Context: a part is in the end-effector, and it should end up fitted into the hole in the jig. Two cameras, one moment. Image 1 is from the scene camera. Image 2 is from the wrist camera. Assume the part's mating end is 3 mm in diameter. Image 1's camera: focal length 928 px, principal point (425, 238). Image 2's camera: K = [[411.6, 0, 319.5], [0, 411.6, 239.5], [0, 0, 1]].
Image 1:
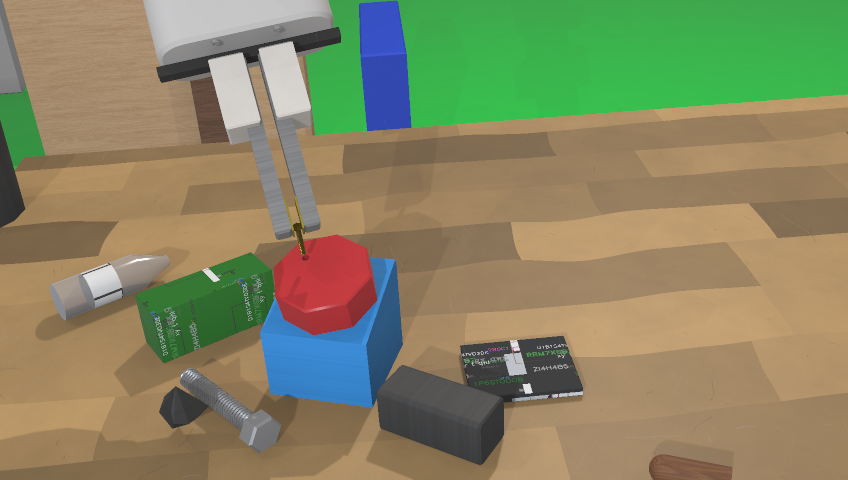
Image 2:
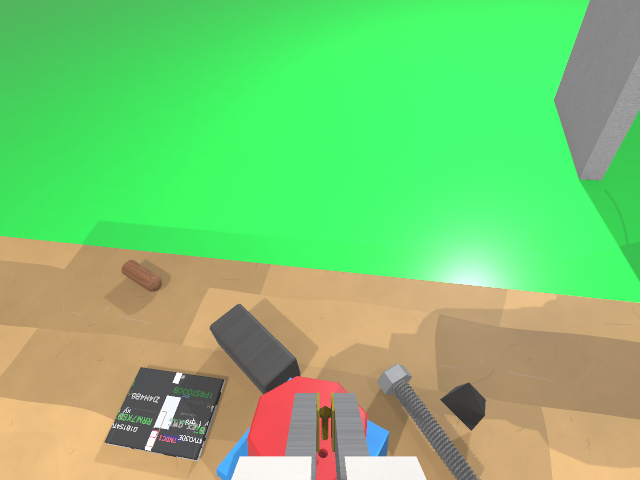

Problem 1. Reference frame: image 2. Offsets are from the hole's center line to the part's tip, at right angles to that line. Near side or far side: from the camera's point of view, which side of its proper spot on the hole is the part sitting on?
Far side

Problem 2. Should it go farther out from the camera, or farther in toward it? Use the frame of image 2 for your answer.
Farther in toward the camera, 3 mm.

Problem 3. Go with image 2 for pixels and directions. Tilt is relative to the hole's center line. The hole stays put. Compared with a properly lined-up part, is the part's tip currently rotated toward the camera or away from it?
The tip is rotated 4.1° away from the camera.

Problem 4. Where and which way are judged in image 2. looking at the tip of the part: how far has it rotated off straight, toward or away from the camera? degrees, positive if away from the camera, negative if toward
+4.1°

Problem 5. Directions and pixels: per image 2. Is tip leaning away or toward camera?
away

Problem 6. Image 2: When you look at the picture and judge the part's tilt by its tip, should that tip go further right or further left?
The tip should go further left.

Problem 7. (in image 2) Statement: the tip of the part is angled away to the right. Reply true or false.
true
